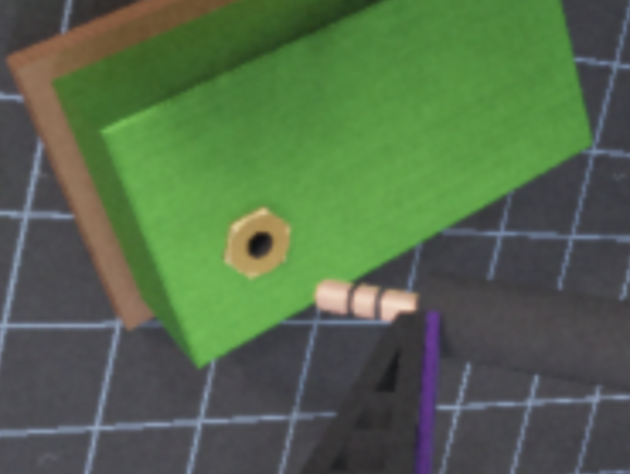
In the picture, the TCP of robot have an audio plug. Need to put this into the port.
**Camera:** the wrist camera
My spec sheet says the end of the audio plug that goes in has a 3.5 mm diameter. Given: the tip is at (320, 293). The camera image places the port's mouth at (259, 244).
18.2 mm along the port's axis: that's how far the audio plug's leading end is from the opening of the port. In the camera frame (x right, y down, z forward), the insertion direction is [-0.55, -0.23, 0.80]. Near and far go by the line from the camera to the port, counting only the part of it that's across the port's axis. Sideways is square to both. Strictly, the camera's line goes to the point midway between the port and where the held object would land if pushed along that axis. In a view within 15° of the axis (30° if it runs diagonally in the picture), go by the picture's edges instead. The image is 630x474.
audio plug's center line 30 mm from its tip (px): (564, 334)
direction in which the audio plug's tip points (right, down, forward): [-0.93, -0.07, 0.36]
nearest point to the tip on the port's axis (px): (321, 301)
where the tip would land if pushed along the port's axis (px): (258, 237)
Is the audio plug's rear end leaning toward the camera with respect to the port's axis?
no
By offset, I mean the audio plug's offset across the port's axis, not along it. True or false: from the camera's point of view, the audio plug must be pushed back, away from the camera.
True
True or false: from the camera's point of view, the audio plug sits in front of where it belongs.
True
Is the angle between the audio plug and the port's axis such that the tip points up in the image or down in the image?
down
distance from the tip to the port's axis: 1 mm
